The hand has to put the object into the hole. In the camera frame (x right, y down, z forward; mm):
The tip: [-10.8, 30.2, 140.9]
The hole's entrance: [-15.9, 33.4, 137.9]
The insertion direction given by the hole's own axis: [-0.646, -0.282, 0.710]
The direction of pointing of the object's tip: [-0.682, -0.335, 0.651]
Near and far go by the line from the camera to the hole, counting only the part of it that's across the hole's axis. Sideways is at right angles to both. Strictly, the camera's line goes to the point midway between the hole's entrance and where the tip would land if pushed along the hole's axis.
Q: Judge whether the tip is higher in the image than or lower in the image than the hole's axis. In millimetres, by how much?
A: Higher, 6.2 mm
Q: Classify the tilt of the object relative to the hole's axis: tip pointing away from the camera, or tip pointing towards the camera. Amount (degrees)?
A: Towards, 5°
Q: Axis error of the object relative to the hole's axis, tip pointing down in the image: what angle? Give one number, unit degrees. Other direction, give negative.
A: 0
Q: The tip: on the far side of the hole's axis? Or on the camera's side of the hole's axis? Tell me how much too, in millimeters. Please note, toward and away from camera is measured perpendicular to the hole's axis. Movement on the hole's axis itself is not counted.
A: Far side, 2.6 mm
